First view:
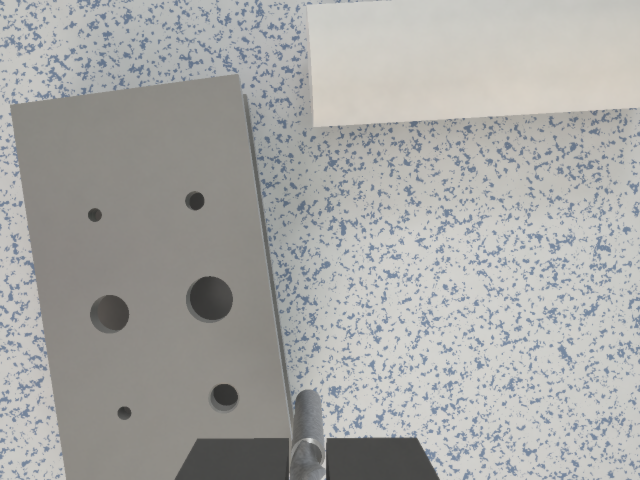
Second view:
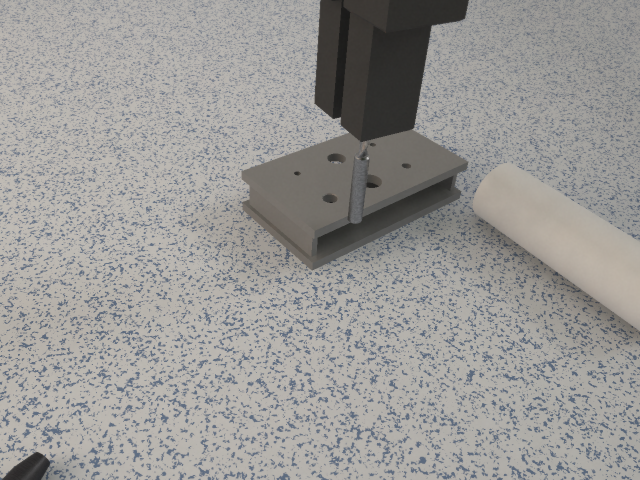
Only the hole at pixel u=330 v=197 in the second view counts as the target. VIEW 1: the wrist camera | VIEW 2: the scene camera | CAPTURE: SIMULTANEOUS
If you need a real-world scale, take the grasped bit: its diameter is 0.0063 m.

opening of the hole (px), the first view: (223, 398)
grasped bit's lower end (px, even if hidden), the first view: (308, 401)
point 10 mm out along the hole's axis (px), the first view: (216, 411)
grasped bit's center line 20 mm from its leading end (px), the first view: (308, 431)
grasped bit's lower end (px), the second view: (354, 220)
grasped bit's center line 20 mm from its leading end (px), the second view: (359, 181)
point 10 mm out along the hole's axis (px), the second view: (331, 179)
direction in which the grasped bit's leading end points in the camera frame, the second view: [-0.06, 0.78, 0.62]
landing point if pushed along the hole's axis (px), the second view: (354, 223)
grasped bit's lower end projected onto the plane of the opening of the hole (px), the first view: (308, 399)
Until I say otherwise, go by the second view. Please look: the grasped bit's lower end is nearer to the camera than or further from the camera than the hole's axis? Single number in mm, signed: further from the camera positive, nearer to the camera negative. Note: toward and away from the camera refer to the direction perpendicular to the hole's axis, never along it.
-17.3
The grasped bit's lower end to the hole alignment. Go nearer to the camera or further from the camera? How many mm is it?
17.3 mm further
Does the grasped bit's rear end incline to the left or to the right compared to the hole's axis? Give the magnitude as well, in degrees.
0°
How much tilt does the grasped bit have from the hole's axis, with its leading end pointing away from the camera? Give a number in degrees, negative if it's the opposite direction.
0
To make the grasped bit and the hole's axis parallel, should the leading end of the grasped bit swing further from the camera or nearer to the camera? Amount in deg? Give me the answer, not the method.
0°
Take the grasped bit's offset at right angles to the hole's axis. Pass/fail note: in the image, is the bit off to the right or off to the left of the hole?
Off to the right
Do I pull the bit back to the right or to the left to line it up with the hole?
left
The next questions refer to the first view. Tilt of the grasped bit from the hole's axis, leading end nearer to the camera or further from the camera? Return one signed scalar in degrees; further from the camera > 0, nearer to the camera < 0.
0
